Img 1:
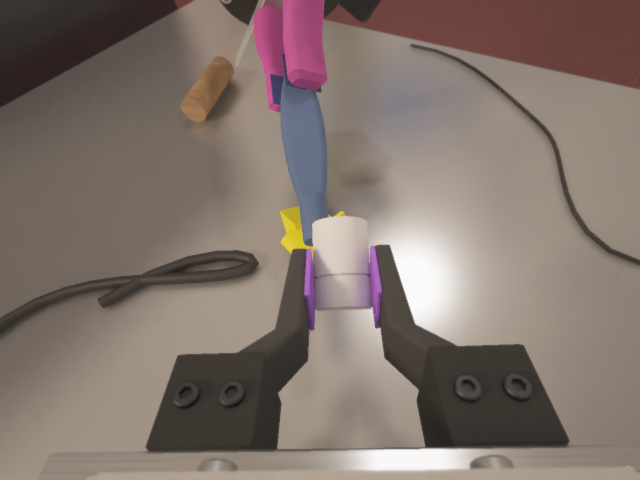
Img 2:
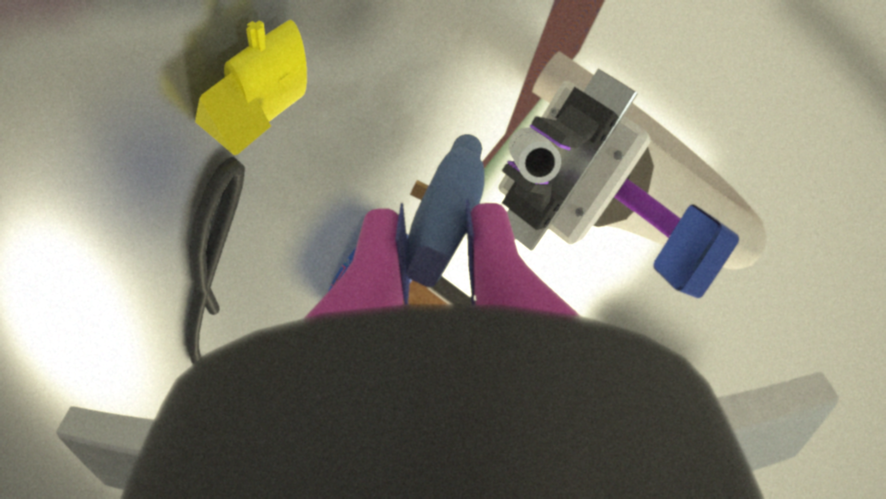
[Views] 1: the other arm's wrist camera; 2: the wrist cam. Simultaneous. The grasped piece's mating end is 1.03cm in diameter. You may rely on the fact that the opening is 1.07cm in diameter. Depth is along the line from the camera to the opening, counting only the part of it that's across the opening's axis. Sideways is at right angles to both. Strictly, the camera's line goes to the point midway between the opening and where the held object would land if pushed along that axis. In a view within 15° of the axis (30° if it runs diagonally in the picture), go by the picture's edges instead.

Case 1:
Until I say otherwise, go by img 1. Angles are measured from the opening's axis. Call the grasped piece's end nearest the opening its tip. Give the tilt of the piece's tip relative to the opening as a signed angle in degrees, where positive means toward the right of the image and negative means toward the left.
+6°

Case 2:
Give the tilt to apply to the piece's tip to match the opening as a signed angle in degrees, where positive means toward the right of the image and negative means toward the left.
-6°

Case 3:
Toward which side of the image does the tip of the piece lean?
Right

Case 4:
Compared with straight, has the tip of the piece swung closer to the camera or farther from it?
closer

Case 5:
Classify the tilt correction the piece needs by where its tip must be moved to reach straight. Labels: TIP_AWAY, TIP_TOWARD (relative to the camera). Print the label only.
TIP_AWAY

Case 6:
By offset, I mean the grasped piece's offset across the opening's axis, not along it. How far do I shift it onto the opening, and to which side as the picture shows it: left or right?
7 mm to the right

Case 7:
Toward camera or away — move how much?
26 mm toward the camera.

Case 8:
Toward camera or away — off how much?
26 mm away from the camera.
